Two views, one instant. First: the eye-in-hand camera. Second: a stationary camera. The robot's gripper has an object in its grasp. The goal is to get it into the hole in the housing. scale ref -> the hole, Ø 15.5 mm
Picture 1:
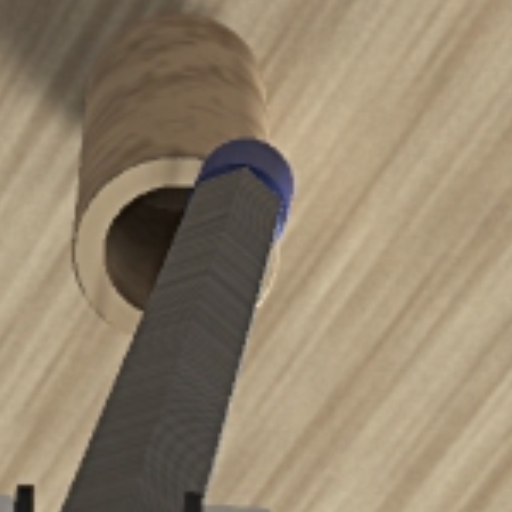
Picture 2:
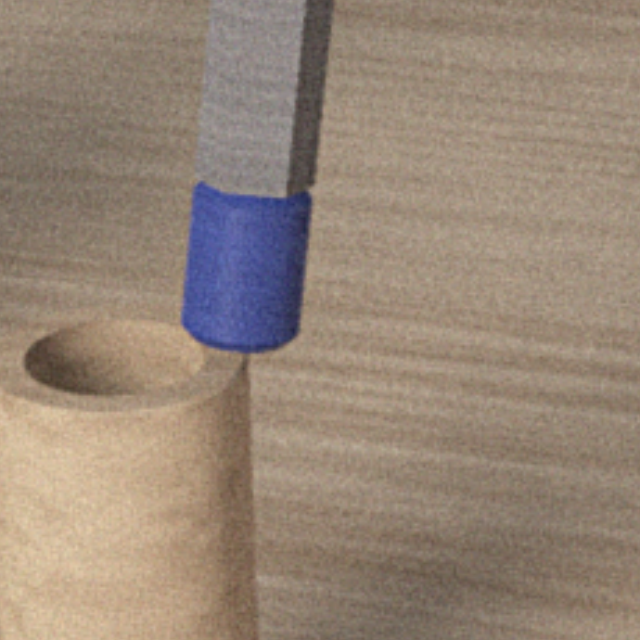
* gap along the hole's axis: 3.7 mm
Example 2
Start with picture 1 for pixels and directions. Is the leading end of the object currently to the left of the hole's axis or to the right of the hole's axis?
right
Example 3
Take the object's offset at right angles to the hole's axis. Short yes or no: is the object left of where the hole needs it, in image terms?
No
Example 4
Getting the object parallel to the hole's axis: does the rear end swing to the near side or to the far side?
far side
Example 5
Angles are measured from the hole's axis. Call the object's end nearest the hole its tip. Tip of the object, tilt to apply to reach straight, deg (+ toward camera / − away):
9°
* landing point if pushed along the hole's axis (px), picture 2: (240, 380)
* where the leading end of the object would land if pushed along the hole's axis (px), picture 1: (245, 169)
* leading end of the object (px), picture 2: (238, 338)
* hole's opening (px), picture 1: (175, 253)
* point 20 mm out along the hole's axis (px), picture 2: (104, 135)
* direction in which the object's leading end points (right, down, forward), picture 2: [-0.06, 0.94, 0.34]
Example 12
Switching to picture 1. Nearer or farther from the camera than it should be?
nearer
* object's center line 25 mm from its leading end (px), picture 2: (268, 42)
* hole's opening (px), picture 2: (115, 357)
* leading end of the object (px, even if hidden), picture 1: (246, 183)
